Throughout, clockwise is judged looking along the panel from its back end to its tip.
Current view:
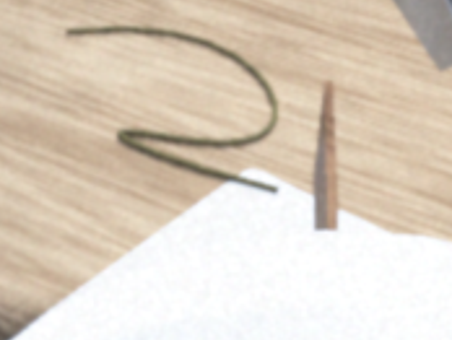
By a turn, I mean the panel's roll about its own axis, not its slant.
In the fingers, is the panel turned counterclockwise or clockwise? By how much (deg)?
clockwise, 7°
